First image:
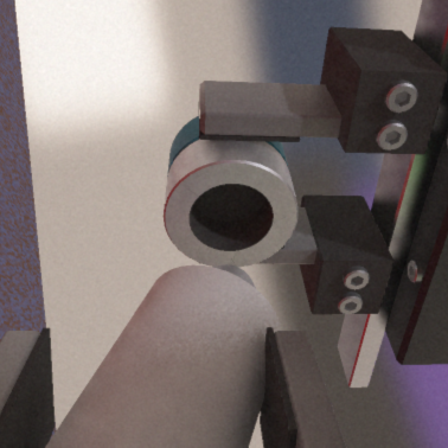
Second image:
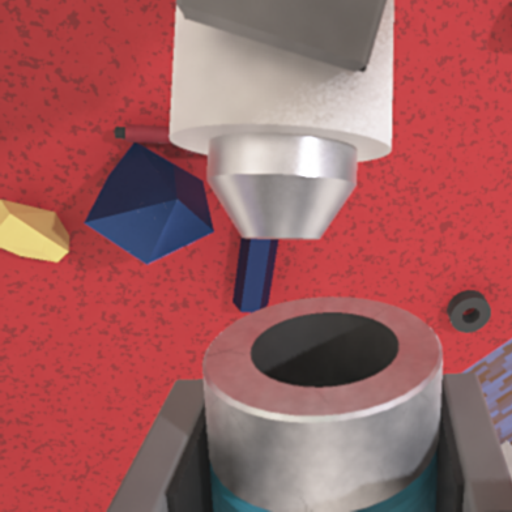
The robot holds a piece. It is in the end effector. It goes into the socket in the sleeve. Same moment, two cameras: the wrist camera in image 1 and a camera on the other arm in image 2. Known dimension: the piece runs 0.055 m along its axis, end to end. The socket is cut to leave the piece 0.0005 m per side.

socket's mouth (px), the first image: (231, 218)
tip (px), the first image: (231, 282)
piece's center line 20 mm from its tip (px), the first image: (190, 369)
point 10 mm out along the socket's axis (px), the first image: (233, 252)
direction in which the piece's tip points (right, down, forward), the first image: [0.29, -0.47, 0.83]
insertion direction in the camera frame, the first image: [-0.06, -0.52, 0.85]
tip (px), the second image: (281, 238)
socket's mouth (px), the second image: (326, 345)
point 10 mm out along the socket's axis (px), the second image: (325, 264)
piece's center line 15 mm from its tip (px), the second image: (286, 103)
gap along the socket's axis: 12.9 mm
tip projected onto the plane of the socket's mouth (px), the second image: (285, 345)
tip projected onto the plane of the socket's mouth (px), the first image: (229, 237)
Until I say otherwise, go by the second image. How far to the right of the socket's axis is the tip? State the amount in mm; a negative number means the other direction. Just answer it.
-4.6
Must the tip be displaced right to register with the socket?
yes
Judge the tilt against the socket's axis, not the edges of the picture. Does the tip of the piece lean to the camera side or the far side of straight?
It leans to the camera side, by 21°.
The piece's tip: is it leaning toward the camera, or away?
toward
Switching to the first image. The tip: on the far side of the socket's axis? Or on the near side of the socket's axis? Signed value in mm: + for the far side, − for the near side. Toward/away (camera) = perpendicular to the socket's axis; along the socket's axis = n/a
4.6
